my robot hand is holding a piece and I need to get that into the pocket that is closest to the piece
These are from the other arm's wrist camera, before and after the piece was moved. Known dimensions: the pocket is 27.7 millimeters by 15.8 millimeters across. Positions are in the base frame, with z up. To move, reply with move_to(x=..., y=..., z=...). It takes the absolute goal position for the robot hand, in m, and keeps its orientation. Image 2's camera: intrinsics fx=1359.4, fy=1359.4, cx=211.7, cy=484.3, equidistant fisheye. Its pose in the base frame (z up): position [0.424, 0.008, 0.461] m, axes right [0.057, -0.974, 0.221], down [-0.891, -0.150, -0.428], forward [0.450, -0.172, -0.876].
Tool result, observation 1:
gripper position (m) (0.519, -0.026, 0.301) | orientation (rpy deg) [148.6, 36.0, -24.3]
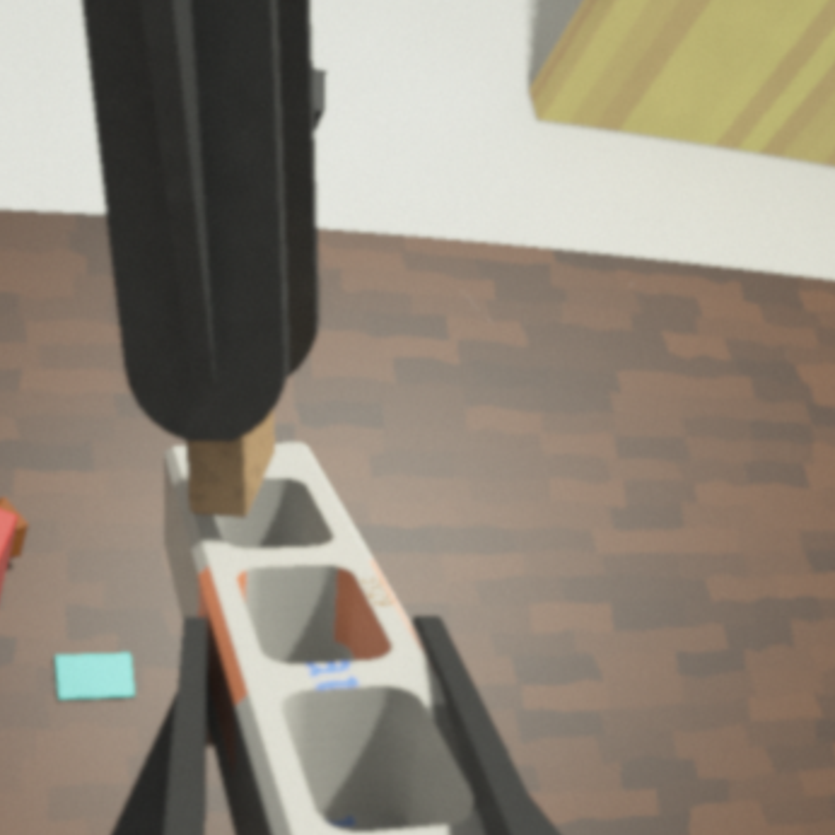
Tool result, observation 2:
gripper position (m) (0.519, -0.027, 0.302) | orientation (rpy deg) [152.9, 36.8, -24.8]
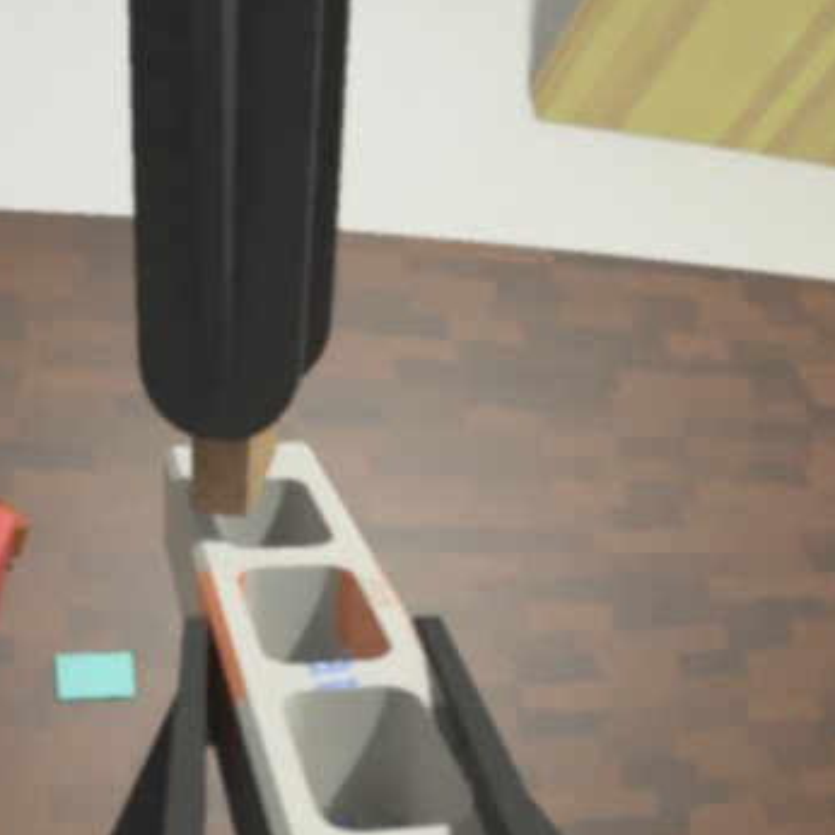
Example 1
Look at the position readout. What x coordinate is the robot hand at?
0.519
